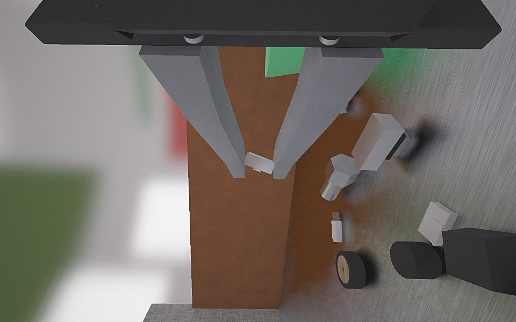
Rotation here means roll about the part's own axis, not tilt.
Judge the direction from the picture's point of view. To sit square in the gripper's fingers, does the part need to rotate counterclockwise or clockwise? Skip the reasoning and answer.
Counterclockwise

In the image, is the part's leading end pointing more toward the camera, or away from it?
Away
